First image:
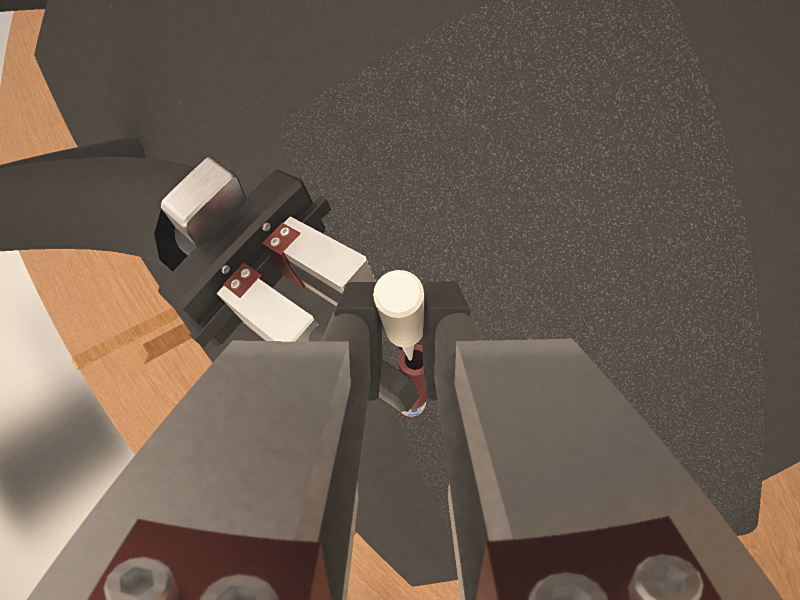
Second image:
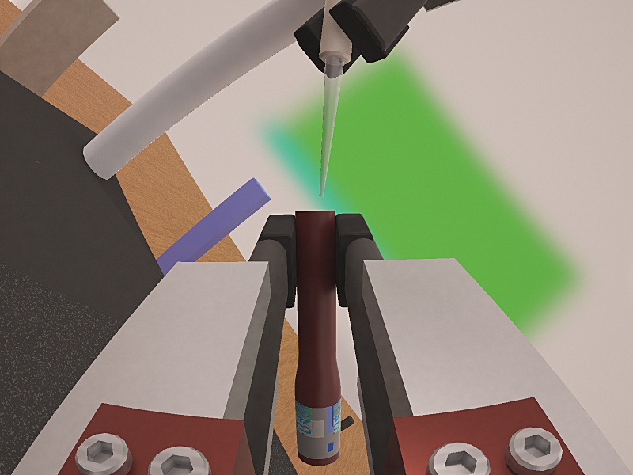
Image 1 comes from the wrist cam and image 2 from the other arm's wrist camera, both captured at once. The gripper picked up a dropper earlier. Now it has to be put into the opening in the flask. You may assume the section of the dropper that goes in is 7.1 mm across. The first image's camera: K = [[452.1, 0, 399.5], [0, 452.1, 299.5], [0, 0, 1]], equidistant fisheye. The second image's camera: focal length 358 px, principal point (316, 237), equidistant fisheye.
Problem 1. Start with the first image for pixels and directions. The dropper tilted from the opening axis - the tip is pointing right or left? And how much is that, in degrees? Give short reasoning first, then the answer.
Tip at (410, 358)
50 mm back along its center line: (405, 330)
If it were straight, that would be at (412, 314)
The difference has a component of 6.0 px left
At about 3.16 px/mm, that's 6.0 / 3.16 = 1.9 mm
Its tail end leans asin(1.9 / 50) = 2° that way, so its tip points right
Final answer: 2 degrees right

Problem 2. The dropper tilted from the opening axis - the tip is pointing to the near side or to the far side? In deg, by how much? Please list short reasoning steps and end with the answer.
If it were straight, the dropper would be seen about 16° from end-on
It's seen about 10° from end-on
Its tail end leans 16 - 10 = 6° to the near side, so its tip points to the far side
Final answer: 6 degrees to the far side
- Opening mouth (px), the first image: (414, 359)
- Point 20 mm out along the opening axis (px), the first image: (416, 345)
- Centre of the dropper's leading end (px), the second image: (321, 196)
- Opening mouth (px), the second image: (315, 211)
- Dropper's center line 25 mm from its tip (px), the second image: (328, 127)
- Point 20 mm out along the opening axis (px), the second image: (314, 154)
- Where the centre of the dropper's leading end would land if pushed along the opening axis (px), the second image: (321, 211)
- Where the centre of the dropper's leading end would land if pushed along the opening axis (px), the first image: (410, 362)
